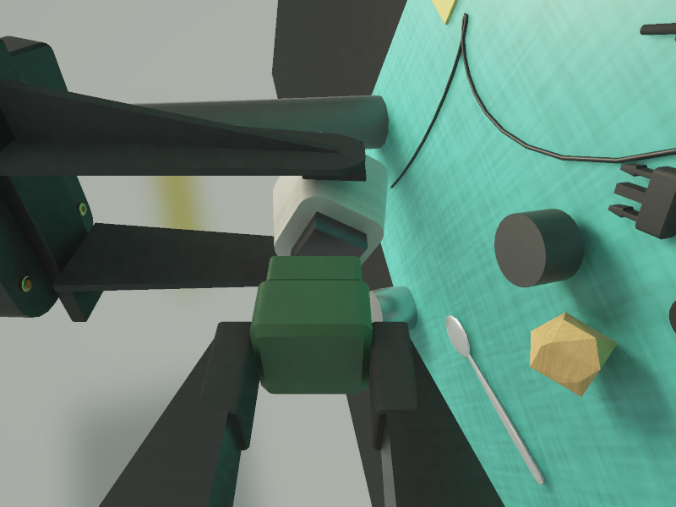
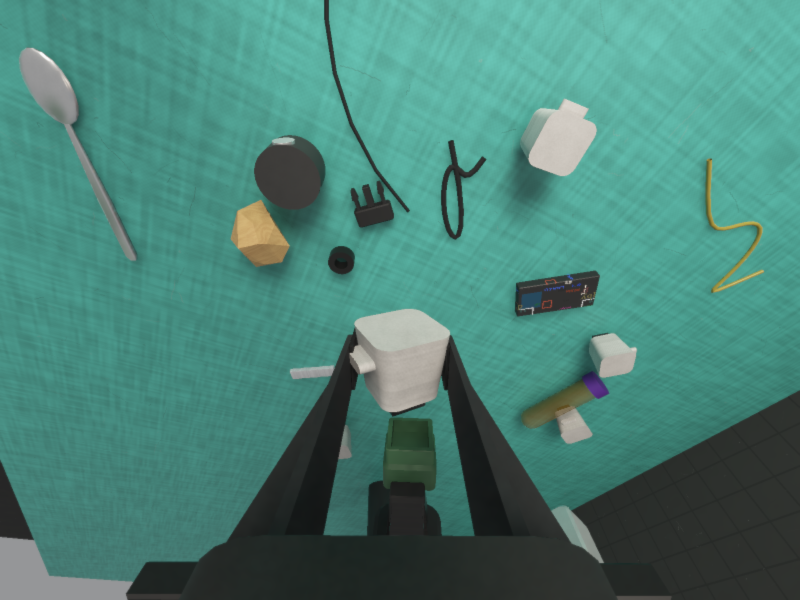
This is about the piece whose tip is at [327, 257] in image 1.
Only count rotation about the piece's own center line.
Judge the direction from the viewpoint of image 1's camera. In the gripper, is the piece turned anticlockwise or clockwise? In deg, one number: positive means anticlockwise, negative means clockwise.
-27
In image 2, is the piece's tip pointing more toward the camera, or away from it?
away
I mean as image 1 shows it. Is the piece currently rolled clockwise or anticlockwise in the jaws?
clockwise
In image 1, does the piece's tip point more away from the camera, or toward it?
toward
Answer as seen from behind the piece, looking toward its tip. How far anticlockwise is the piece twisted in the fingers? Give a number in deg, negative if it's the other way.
27
